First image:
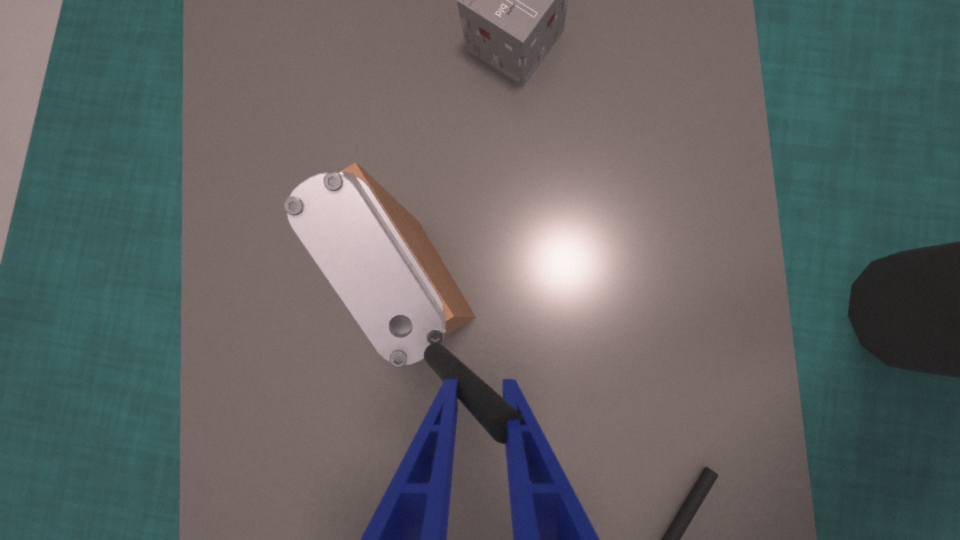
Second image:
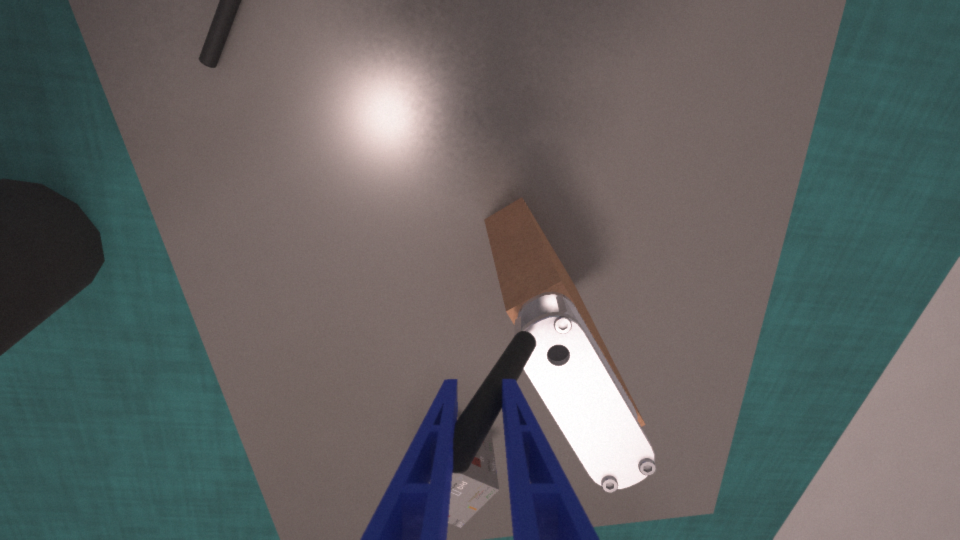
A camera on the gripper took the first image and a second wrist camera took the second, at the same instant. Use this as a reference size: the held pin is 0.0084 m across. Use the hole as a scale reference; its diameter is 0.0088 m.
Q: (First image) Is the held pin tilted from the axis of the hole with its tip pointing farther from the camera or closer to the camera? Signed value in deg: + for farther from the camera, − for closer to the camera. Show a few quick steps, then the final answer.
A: Tip at x=434, y=354
50 mm back along its center line: x=481, y=400
If it were straight, that would be at x=433, y=418
The difference has a component of 20.3 px closer to the camera
At about 3.6 px/mm, that's 20.3 / 3.6 = 5.6 mm
Its tail end leans asin(5.6 / 50) = 6° that way, so its tip points farther from the camera
Answer: 6
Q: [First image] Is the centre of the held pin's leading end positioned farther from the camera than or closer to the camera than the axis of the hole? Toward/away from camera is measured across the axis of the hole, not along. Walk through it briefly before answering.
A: The first image: tip at x=434, y=354, hole at x=400, y=326
The second image: tip at x=525, y=341, hole at x=558, y=355
Let g be the gap along the axis, d the offset away from the first image's camera, and s the offset to the right in the first image
s ≈ 13.6 mm
In the first image it looks 6.6 mm out along the axis: 0.29 g + 0.95 d - 0.12 s = 6.6
In the second image it looks -6.8 mm out along the axis: 0.38 g - 0.86 d - 0.33 s = -6.8
Solving: g = 8.0 mm, d = 6.2 mm
Answer: farther
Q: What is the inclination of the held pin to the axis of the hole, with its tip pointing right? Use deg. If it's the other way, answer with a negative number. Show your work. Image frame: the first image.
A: Tip at x=434, y=354
50 mm back along its center line: x=481, y=400
If it were straight, that would be at x=433, y=418
The difference has a component of 45.8 px right
At about 3.8 px/mm, that's 45.8 / 3.8 = 12.1 mm
Its tail end leans asin(12.1 / 50) = 14° that way, so its tip points left
Answer: -14
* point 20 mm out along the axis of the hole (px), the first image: x=395, y=343
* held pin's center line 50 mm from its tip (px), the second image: x=478, y=417
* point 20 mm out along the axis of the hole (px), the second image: x=562, y=378
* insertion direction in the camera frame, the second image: [0.08, -0.22, 0.97]
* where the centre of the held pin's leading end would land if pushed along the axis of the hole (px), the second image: x=525, y=333
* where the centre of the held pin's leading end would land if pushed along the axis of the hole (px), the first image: x=434, y=346
